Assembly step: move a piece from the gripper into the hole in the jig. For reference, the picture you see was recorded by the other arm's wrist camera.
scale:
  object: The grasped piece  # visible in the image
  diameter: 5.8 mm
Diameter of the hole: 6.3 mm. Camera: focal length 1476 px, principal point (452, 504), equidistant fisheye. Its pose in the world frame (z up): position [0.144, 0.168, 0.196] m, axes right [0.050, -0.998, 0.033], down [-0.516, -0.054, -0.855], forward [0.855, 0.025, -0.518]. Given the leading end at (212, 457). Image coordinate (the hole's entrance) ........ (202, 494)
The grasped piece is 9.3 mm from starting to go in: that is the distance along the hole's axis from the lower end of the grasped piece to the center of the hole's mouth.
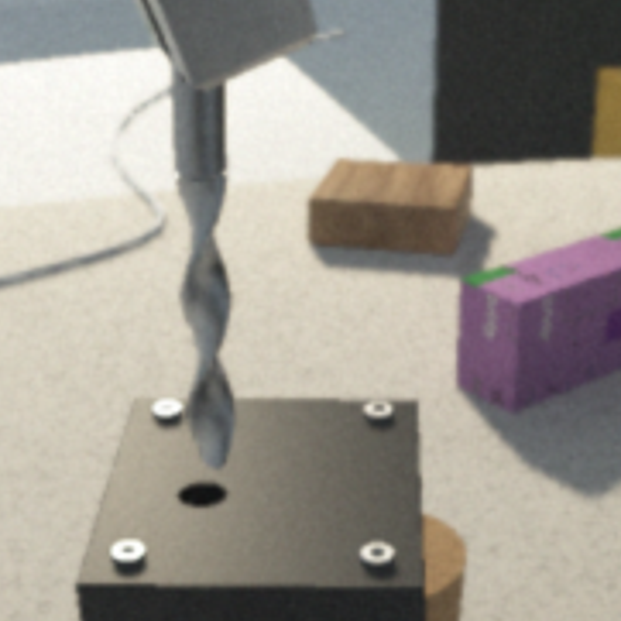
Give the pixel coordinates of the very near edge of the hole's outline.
(203, 507)

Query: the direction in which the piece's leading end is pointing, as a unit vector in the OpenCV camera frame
[-0.04, 0.85, 0.53]

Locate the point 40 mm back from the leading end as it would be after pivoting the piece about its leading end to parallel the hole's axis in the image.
(198, 128)

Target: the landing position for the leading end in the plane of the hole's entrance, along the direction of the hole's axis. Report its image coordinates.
(216, 524)

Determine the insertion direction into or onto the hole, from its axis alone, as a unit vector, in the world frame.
[0.00, 0.00, -1.00]

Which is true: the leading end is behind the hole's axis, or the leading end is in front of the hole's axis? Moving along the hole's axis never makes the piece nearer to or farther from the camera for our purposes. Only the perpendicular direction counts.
in front

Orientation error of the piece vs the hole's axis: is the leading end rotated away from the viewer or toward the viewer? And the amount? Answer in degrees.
away, 0.7°

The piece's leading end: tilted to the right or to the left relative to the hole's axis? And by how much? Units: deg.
left, 0.2°

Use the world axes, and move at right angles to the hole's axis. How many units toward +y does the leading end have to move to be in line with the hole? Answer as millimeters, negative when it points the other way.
3.0
